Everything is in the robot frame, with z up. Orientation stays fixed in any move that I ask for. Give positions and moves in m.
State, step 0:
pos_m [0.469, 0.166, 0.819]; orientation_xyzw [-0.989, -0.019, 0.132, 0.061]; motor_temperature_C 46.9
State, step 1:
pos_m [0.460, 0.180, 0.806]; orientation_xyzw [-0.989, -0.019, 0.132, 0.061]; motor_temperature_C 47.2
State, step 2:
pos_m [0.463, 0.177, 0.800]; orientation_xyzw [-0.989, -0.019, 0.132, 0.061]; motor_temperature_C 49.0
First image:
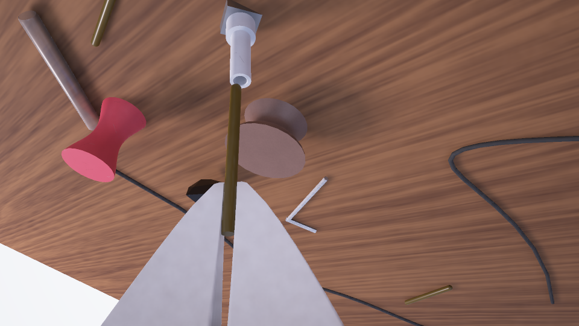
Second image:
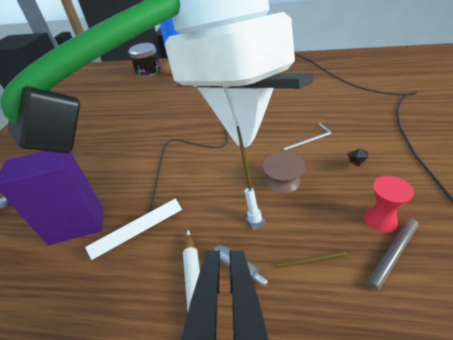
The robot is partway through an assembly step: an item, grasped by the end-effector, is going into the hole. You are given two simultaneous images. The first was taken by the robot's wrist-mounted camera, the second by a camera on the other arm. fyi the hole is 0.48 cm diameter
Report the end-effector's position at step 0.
[0.469, 0.166, 0.819]
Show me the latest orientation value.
[-0.989, -0.019, 0.132, 0.061]
